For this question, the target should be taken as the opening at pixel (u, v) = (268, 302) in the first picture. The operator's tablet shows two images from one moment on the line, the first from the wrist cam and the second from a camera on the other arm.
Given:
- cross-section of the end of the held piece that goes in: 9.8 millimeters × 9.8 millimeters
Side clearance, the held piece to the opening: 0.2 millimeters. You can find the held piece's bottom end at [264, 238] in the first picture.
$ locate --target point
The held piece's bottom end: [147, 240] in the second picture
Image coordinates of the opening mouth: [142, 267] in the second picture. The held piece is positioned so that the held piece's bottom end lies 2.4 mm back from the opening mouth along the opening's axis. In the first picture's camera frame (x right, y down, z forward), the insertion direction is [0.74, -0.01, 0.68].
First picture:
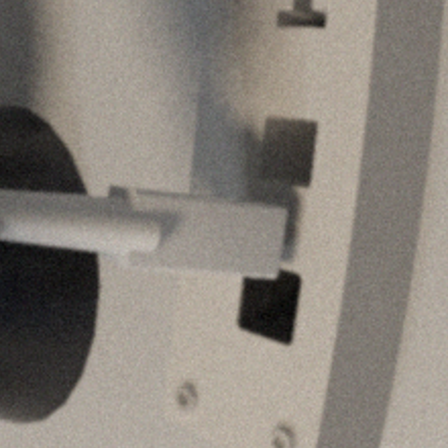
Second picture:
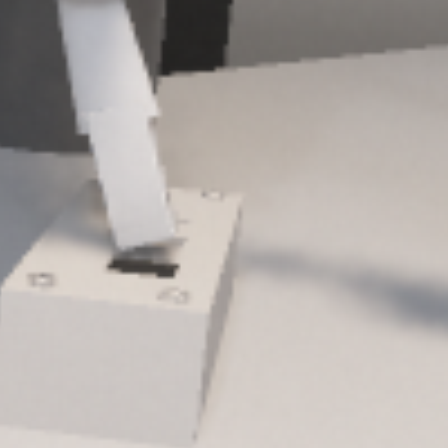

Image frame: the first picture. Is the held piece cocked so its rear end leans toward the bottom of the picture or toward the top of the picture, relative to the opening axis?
Up
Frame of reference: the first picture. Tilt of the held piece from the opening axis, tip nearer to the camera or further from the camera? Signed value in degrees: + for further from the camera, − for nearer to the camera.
-18
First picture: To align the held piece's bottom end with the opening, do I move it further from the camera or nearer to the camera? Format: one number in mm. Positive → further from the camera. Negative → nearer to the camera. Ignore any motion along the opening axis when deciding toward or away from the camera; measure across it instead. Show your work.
The first picture: tip at [264, 238], opening at [268, 302]
The second picture: tip at [147, 240], opening at [142, 267]
Let g be the gap along the axis, d the offset away from the first picture's camera, and s the offset downward in the first picture
s ≈ -9.2 mm
In the first picture it looks -1.0 mm out along the axis: 0.62 g + 0.78 d + 0.05 s = -1.0
In the second picture it looks 4.4 mm out along the axis: 0.98 g - 0.05 d - 0.21 s = 4.4
Solving: g = 2.4 mm, d = -2.6 mm
Answer: +2.6
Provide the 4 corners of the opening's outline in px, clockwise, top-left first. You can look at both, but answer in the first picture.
[246, 261], [300, 276], [290, 344], [237, 326]
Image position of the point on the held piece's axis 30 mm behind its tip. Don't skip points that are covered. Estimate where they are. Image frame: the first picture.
[64, 220]
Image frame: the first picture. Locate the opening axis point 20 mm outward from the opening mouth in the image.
[171, 317]
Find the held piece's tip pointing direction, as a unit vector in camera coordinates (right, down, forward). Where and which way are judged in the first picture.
[0.91, 0.10, 0.40]
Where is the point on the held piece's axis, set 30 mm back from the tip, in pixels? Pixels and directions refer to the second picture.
[104, 62]
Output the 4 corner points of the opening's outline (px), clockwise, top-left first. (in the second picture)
[114, 257], [177, 264], [171, 277], [107, 270]
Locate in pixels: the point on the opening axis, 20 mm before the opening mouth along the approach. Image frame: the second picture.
[154, 143]
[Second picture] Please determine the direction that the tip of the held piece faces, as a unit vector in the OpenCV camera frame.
[0.24, 0.96, 0.15]
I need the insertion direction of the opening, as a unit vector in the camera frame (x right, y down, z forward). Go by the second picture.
[-0.08, 0.96, 0.25]
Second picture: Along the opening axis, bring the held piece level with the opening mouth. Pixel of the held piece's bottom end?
[146, 254]
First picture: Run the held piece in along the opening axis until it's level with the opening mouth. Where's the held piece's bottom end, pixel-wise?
[274, 238]
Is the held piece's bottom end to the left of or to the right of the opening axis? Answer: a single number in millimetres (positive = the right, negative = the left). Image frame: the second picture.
+0.4
